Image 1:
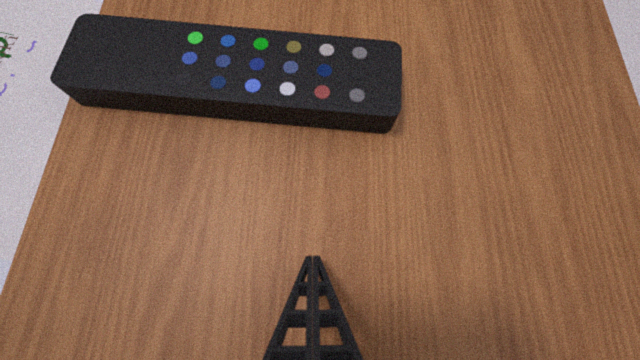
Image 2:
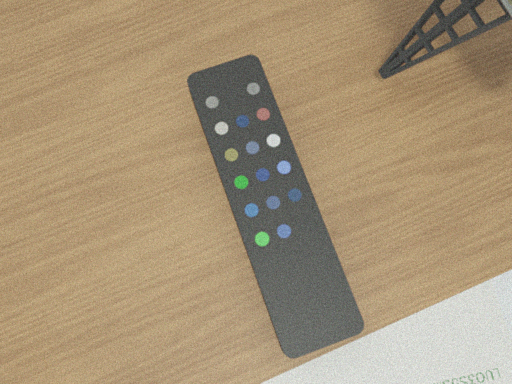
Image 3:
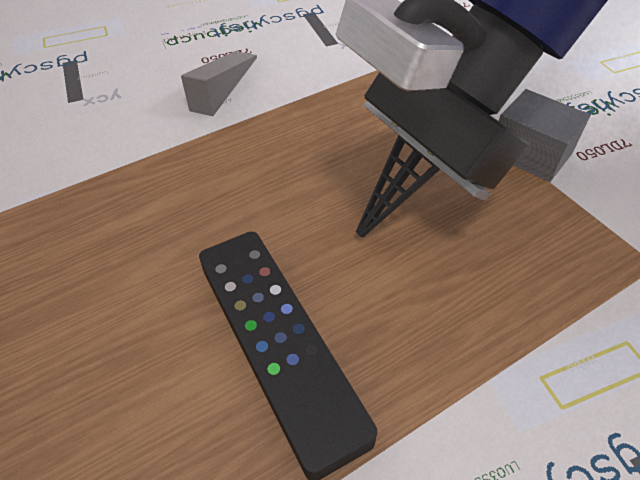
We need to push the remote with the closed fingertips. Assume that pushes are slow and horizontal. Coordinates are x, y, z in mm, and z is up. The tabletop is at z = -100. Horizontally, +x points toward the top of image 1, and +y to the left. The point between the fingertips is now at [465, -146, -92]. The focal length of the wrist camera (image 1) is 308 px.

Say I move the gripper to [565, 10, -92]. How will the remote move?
It slides along with almost no turn.

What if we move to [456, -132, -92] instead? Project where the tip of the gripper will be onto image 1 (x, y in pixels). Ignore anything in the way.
[277, 284]

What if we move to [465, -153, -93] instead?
[329, 260]

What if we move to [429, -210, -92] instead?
[483, 358]
